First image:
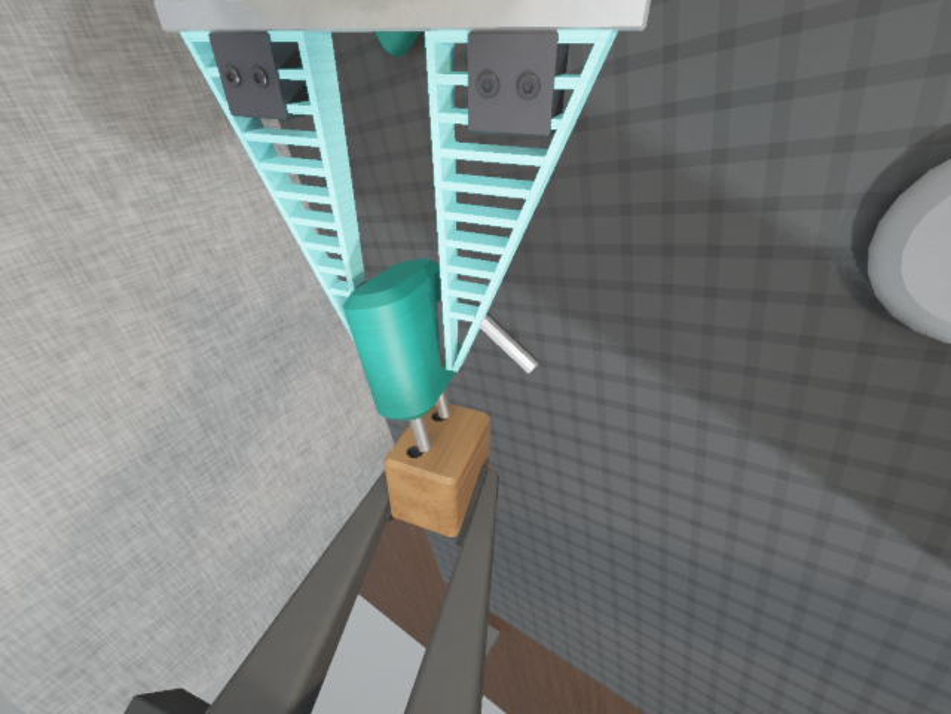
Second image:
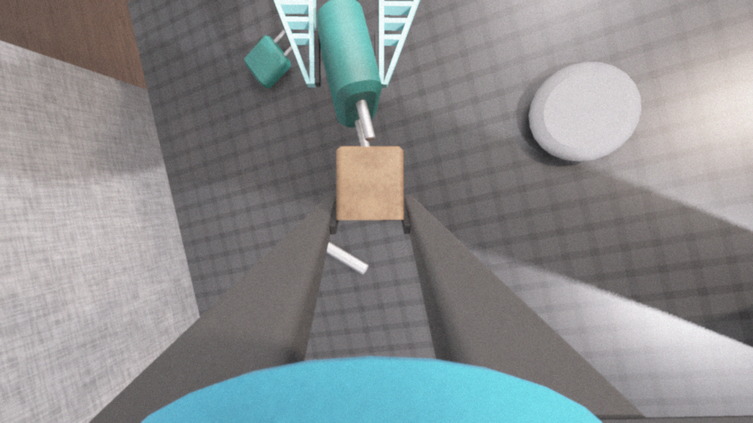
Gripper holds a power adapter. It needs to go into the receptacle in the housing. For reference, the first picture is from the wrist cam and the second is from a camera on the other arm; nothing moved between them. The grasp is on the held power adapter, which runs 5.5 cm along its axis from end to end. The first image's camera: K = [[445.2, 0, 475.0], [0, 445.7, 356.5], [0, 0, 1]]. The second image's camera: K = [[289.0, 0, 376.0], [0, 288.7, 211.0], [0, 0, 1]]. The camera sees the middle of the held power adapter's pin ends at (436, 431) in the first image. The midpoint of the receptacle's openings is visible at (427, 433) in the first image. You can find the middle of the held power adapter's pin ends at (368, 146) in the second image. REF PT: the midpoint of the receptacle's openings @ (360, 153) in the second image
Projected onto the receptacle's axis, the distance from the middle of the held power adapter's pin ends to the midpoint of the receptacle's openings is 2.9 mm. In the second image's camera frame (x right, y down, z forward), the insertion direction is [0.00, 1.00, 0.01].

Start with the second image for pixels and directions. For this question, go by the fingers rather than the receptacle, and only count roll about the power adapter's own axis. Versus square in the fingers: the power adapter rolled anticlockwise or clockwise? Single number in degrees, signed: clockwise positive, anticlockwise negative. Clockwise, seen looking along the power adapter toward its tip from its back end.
-5
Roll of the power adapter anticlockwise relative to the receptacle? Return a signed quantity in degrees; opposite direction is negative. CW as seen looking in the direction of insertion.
5
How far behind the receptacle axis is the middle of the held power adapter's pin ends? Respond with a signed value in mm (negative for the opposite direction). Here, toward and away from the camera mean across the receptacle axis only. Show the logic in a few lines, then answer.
The second image: tip at (368, 146), receptacle at (360, 153)
The first image: tip at (436, 431), receptacle at (427, 433)
Let g be the gap along the axis, d the offset away from the second image's camera, and s the offset to the right in the second image
s ≈ 3.7 mm
In the second image it looks 3.1 mm out along the axis: 0.98 g - 0.19 d = 3.1
In the first image it looks 0.4 mm out along the axis: 0.73 g + 0.61 d - 0.32 s = 0.4
Solving: g = 3.0 mm, d = -1.0 mm
Final answer: -1.0
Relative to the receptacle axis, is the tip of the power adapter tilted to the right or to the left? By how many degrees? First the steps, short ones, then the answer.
Tip at (368, 146)
50 mm back along its center line: (341, 41)
If it were straight, that would be at (368, 32)
The difference has a component of 27.0 px to the left
At about 2.26 px/mm, that's 27.0 / 2.26 = 11.9 mm
Its back end leans asin(11.9 / 50) = 14° that way, so its tip points to the right
Final answer: right, 14°
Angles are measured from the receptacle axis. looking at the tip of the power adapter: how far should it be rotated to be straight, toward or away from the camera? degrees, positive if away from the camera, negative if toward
+5°
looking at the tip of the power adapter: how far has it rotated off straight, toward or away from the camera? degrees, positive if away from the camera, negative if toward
-5°
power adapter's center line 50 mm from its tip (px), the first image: (398, 292)
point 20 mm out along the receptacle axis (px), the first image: (424, 388)
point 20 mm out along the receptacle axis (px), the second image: (360, 108)
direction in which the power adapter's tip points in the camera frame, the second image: [0.24, 0.97, -0.06]
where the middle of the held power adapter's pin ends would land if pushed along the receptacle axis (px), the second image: (368, 153)
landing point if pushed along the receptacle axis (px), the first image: (436, 437)
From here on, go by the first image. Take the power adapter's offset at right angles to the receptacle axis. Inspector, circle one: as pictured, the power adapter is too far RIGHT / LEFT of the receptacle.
Right
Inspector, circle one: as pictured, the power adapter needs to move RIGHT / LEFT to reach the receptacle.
Left
